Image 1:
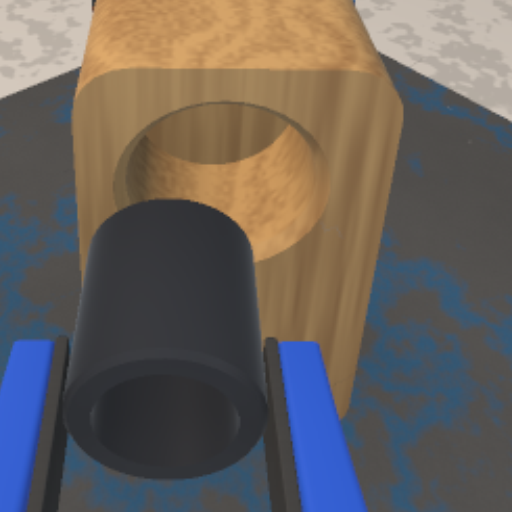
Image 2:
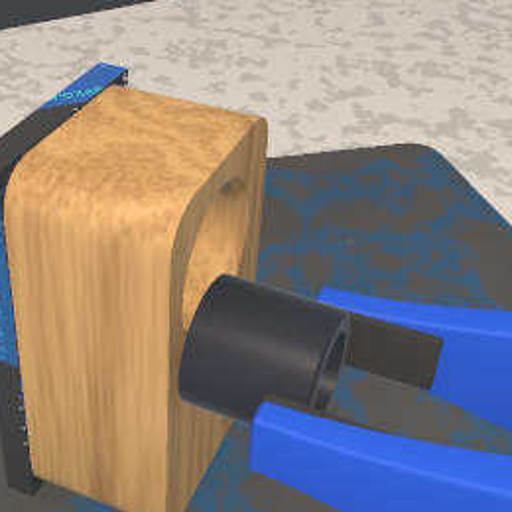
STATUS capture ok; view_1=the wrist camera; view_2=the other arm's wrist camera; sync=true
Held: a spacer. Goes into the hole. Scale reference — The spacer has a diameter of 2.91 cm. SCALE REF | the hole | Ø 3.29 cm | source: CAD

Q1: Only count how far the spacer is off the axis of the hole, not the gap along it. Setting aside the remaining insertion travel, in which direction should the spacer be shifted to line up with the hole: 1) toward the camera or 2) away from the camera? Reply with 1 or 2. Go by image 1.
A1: 1
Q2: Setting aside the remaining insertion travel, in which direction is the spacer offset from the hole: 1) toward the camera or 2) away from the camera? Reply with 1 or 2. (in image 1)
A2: 2
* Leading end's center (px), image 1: [170, 260]
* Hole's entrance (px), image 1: [221, 189]
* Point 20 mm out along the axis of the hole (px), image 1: [230, 291]
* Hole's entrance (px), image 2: [217, 259]
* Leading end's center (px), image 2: [207, 337]
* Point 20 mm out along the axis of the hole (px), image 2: [306, 285]
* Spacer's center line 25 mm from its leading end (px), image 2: [317, 374]
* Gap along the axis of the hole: 2 mm
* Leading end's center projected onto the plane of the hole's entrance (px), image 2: [199, 335]
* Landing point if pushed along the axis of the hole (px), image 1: [170, 252]
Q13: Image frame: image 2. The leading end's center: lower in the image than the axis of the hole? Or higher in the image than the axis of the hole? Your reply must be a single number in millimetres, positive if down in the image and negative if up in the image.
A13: 17
